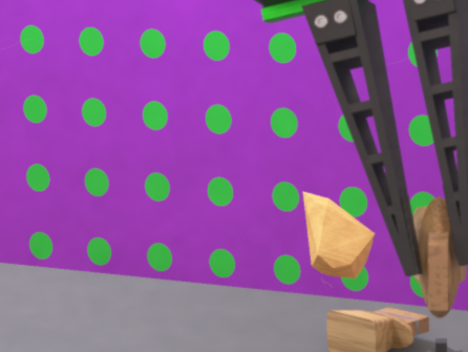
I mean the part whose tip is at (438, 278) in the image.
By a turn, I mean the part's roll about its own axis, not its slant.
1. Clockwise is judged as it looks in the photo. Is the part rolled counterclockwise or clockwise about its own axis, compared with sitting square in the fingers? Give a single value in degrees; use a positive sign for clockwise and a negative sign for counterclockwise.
14

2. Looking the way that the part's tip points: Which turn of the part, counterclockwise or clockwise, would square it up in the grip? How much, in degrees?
Clockwise, 14°

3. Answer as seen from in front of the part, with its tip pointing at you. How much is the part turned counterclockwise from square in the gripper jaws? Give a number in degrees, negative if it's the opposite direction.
-14
